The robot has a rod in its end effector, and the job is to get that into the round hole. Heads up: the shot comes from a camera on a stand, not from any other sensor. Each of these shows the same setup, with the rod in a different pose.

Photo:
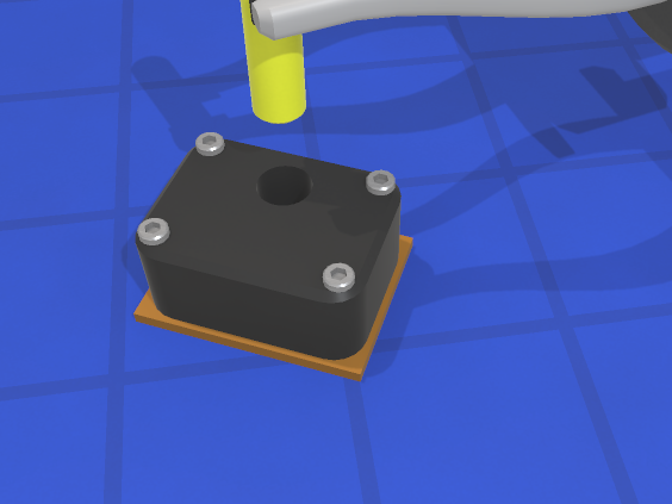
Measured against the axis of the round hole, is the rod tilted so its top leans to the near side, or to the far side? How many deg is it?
far side, 2°
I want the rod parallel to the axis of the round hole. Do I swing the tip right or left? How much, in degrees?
right, 1°

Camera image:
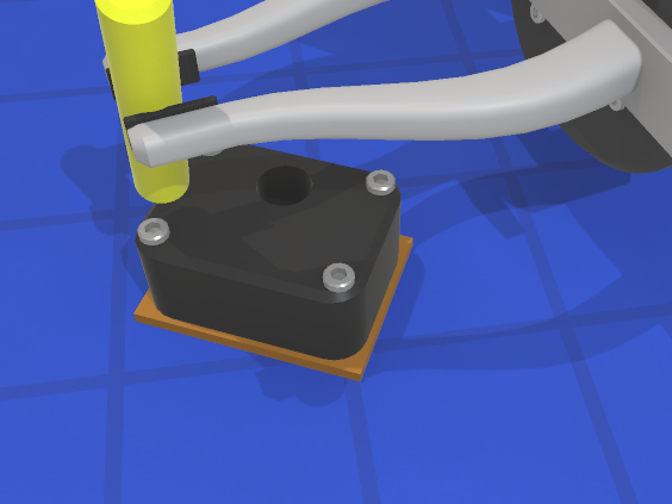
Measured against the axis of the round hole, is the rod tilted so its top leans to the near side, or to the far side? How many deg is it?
near side, 18°
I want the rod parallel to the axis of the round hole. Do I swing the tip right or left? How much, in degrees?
right, 4°

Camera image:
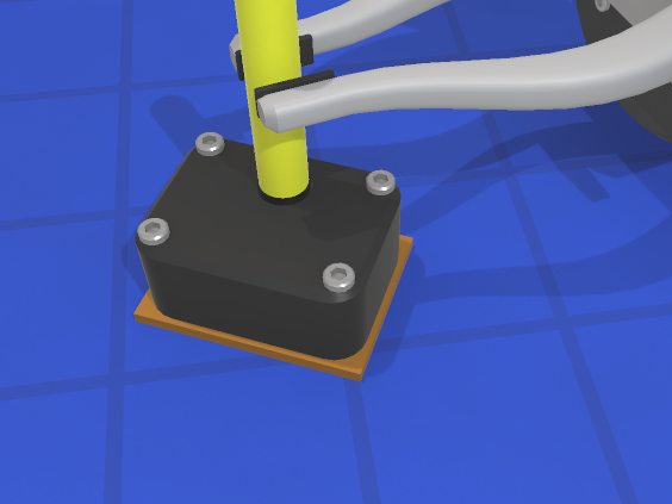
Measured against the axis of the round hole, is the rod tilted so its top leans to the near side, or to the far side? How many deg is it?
0°
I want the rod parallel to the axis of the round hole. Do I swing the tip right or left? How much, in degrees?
0°

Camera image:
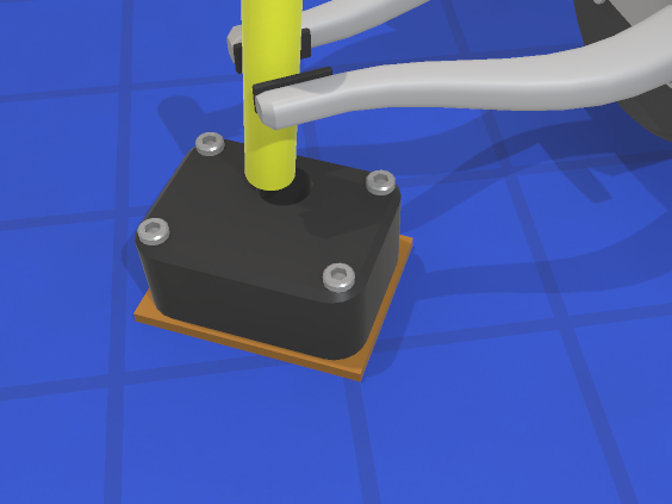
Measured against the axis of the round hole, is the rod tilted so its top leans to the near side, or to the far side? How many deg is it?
near side, 3°
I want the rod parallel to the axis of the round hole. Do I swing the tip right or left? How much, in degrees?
right, 5°

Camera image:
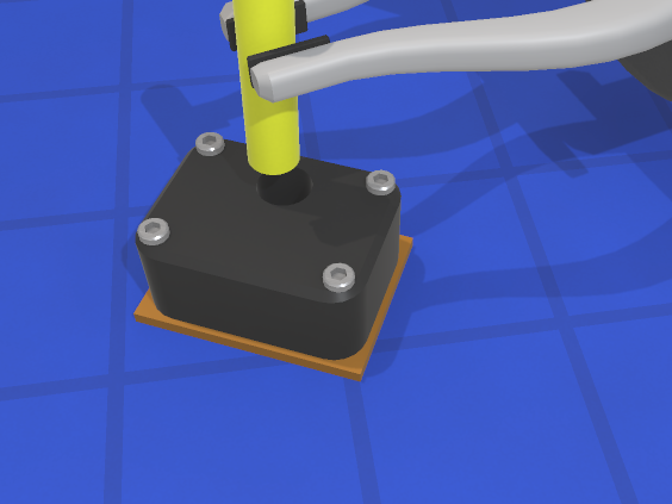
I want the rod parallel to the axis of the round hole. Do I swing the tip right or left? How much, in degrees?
right, 2°

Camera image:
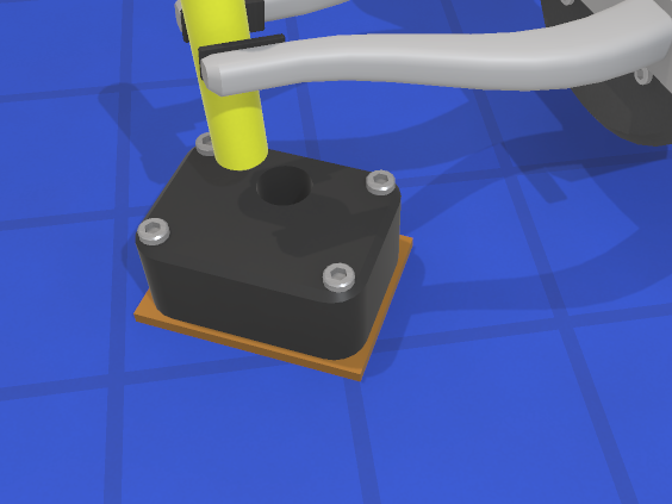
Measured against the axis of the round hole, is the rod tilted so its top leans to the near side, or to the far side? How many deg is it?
far side, 1°
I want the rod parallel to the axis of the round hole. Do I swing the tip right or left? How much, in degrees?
left, 2°

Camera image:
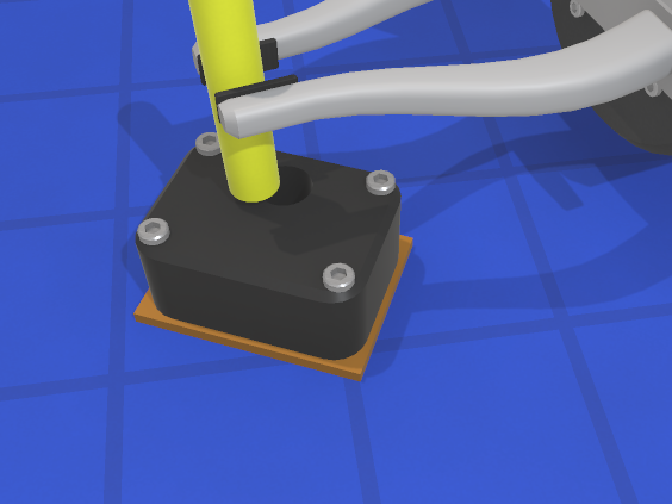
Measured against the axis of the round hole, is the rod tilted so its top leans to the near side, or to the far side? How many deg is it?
near side, 1°
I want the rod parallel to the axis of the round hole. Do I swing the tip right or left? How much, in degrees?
left, 2°

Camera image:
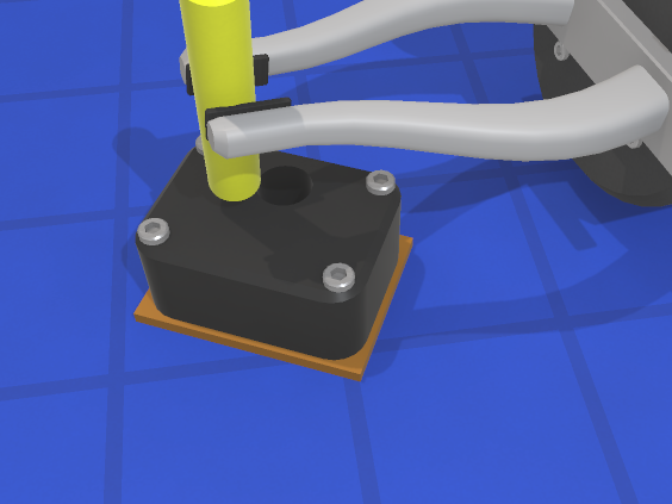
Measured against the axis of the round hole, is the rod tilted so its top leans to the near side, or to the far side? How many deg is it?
near side, 13°
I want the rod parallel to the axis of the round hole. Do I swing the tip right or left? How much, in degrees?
right, 2°
